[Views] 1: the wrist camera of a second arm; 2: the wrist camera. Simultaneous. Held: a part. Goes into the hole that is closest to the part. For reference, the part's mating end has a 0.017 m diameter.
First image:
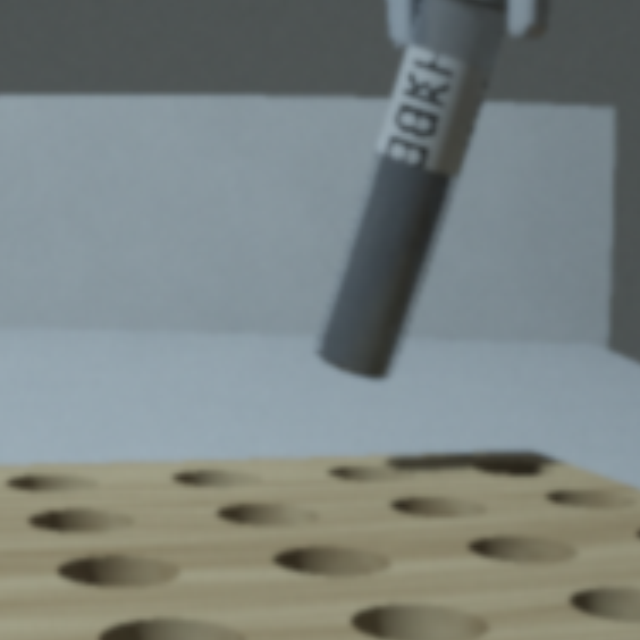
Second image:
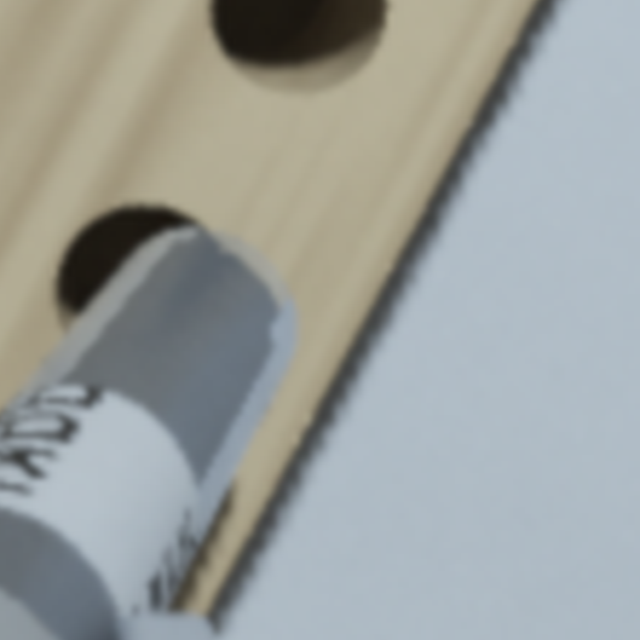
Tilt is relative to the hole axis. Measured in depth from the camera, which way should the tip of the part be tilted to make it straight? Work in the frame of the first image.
Toward the camera
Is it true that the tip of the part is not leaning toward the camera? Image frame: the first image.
Yes
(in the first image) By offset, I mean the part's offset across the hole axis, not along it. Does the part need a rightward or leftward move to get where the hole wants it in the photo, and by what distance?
Rightward, 4.7 mm
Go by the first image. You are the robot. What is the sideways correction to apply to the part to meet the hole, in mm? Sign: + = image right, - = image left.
+4.7 mm
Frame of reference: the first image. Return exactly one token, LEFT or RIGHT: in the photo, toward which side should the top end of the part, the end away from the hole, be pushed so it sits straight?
LEFT
